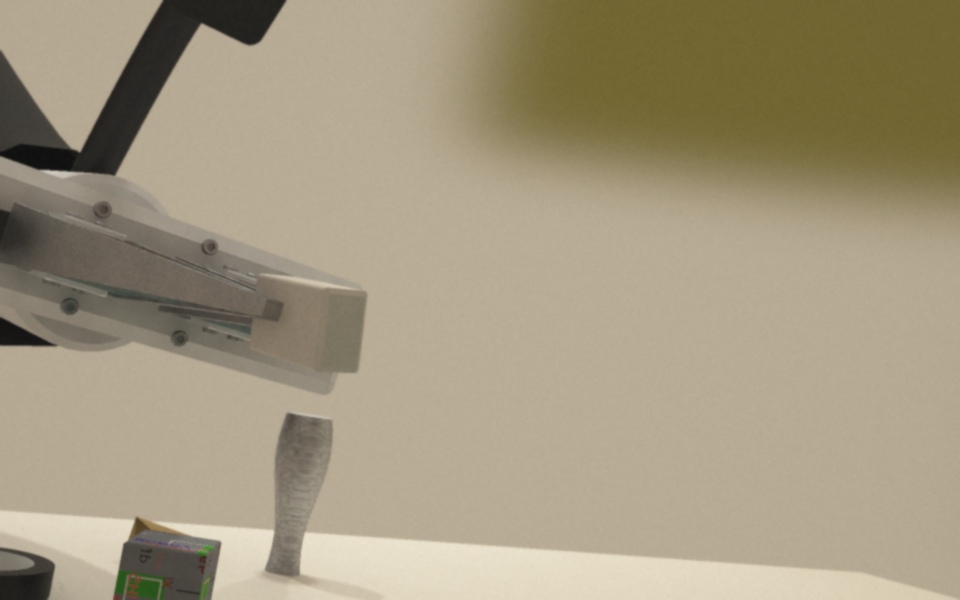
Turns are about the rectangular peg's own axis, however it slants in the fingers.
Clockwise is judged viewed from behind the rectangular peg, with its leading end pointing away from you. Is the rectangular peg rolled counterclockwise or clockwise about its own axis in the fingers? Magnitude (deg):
Clockwise, 13°
